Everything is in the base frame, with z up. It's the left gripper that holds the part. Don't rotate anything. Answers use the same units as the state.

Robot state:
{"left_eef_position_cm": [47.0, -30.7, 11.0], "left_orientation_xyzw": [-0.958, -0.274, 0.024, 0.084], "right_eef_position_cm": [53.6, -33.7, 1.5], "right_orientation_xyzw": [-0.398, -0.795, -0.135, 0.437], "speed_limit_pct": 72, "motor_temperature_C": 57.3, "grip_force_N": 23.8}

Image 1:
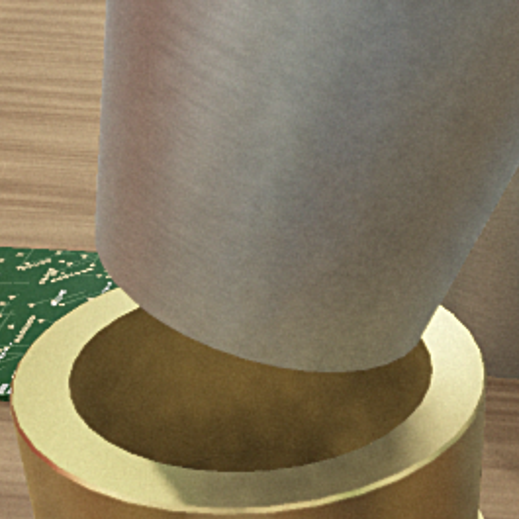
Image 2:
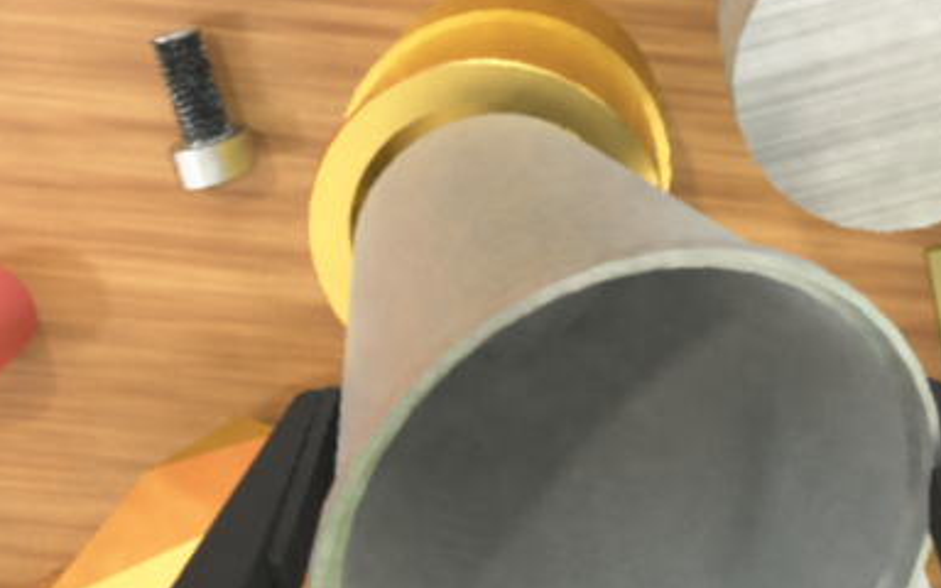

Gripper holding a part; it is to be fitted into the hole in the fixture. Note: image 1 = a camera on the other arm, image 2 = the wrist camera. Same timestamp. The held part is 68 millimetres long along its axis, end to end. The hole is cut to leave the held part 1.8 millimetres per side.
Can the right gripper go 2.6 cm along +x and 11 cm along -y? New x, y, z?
[56.2, -44.7, 1.5]
